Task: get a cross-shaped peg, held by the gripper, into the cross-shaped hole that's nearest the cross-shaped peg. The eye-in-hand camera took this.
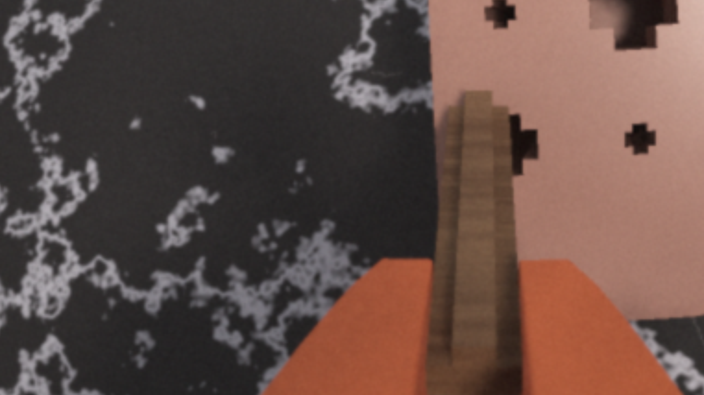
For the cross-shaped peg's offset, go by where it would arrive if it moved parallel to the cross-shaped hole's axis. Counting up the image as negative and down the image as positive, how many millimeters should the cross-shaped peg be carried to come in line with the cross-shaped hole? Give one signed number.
+5.5 mm

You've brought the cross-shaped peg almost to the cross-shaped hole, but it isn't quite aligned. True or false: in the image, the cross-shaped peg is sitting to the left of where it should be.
True

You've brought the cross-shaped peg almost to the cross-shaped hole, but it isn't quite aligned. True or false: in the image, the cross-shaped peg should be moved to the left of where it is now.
False

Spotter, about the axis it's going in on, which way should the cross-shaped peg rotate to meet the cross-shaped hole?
Counterclockwise

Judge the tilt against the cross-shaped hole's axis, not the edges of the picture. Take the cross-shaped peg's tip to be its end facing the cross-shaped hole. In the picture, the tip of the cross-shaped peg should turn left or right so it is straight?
right

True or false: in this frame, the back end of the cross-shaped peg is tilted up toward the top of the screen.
False
